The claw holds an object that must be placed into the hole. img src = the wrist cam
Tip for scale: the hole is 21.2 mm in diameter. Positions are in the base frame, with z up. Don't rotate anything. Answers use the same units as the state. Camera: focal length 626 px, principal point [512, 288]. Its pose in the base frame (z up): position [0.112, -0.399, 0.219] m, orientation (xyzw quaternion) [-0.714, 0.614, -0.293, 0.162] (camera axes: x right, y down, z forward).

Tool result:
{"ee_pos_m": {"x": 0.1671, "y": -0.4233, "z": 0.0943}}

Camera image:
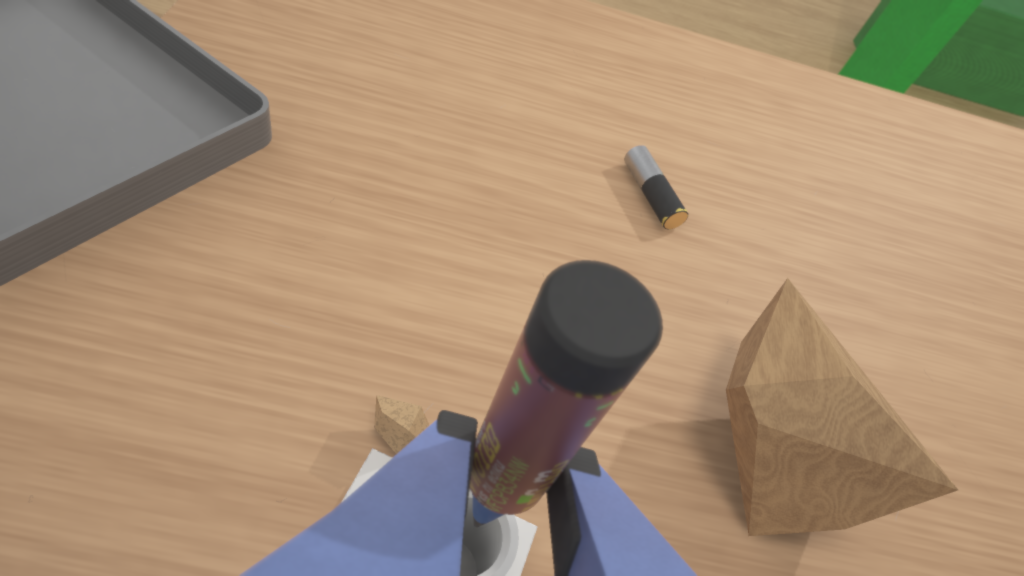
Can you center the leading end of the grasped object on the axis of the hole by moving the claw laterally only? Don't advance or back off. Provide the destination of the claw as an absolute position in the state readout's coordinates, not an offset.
{"x": 0.1669, "y": -0.4218, "z": 0.0943}

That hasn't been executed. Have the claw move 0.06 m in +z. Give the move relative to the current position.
{"x": 0.0000, "y": 0.0000, "z": 0.0600}
